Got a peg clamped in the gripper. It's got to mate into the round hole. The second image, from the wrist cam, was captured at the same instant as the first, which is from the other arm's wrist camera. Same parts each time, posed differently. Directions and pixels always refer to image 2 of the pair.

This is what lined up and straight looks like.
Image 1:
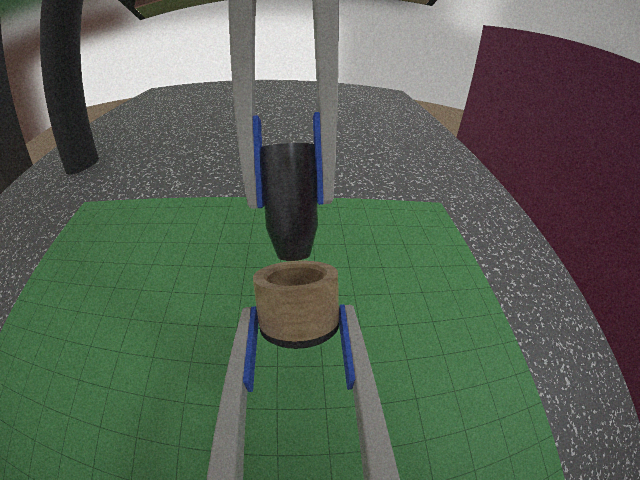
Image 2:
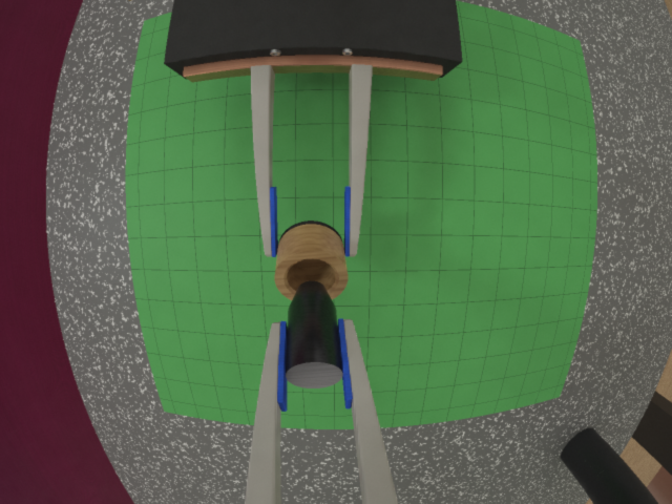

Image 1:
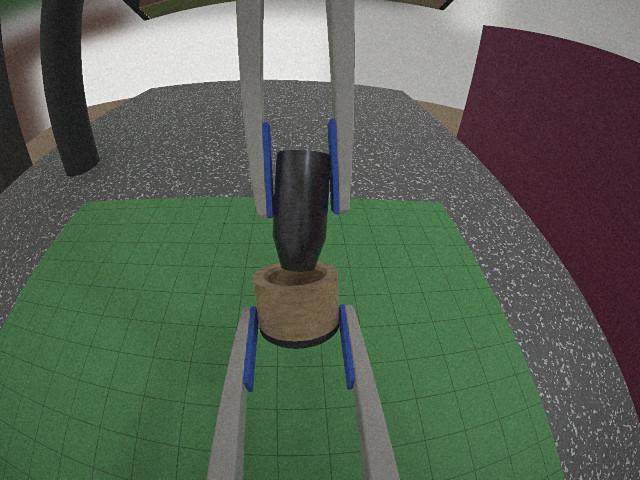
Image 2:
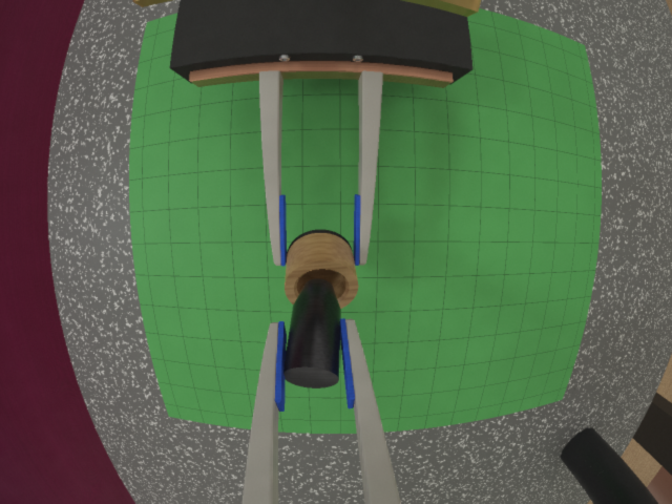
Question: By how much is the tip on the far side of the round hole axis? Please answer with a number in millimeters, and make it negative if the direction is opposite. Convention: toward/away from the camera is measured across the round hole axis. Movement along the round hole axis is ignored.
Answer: -5.0
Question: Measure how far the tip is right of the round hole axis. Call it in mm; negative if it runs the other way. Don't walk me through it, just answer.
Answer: -1.3

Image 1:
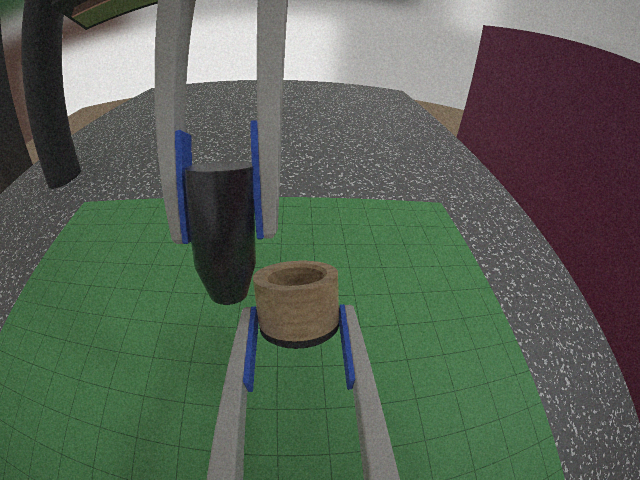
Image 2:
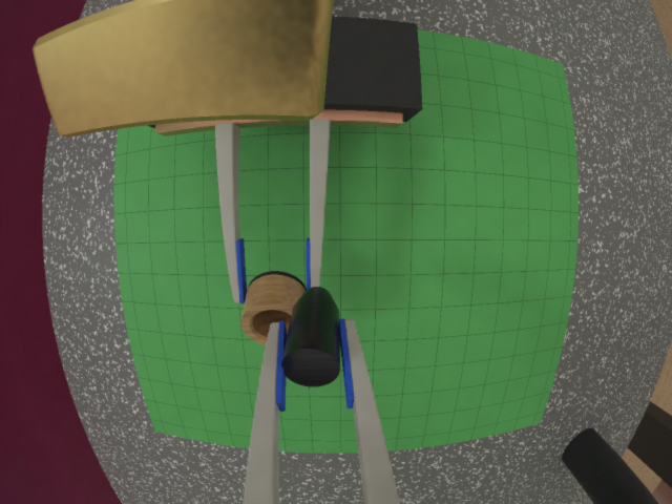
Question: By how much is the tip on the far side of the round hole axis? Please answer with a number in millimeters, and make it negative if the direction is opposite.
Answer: -23.4
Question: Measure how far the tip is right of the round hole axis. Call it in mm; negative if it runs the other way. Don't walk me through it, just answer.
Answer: +20.5
